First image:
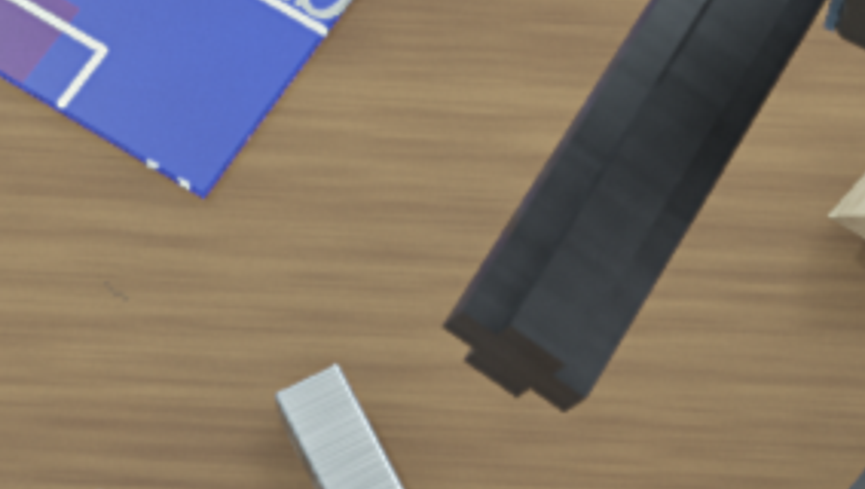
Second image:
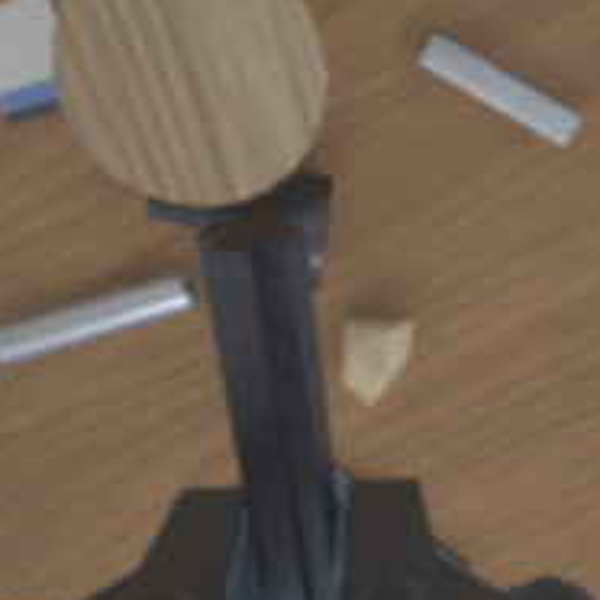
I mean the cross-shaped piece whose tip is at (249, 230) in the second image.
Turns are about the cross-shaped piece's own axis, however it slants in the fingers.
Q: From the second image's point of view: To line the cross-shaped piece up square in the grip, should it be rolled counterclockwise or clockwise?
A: counterclockwise
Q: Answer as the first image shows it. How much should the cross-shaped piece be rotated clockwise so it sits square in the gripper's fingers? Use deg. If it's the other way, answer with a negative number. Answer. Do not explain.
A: -19
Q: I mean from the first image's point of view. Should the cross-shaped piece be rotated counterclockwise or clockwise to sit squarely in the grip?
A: counterclockwise
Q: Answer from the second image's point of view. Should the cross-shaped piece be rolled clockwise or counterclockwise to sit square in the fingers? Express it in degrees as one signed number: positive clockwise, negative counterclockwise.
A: -19
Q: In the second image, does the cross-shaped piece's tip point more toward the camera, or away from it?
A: toward
